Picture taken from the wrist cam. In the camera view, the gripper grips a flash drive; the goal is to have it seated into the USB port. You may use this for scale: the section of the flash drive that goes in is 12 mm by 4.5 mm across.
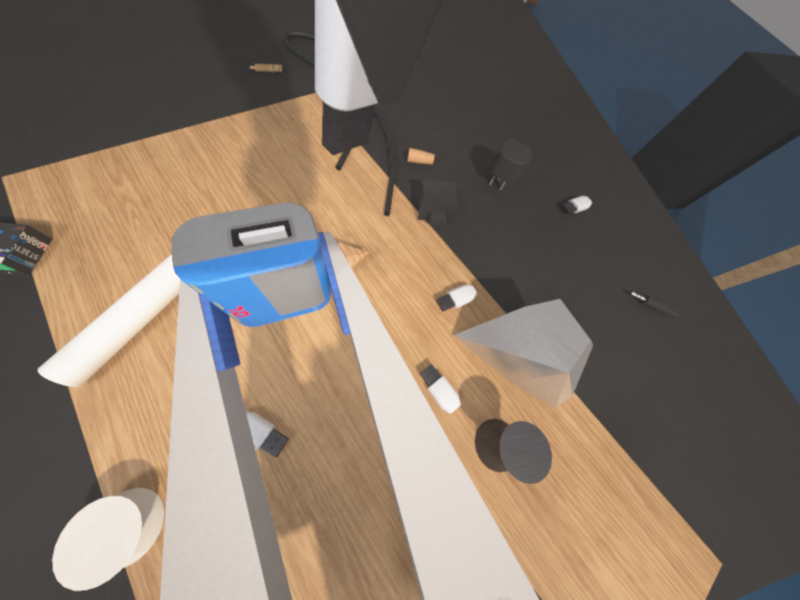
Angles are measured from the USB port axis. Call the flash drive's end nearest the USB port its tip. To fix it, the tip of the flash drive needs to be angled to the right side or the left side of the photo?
It needs to be angled to the right side.
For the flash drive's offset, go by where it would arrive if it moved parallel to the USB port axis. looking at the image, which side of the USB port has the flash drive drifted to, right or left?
right
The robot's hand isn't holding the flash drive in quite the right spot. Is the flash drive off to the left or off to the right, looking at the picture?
It's off to the right.
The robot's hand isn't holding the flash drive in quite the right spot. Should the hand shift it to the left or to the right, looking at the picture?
It should shift it to the left.
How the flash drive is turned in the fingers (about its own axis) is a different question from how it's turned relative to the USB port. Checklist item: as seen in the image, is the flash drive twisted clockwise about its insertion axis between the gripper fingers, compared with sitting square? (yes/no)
No
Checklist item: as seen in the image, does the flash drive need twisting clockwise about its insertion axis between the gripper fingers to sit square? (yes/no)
Yes
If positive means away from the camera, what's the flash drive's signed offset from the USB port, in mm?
+21 mm
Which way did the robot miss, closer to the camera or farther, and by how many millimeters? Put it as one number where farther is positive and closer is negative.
+21 mm
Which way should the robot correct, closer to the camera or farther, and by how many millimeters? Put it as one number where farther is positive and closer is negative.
-21 mm
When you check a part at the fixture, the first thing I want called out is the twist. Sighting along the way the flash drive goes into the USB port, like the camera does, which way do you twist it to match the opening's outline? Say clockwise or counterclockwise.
clockwise
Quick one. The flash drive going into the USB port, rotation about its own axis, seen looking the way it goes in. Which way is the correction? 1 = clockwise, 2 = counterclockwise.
1
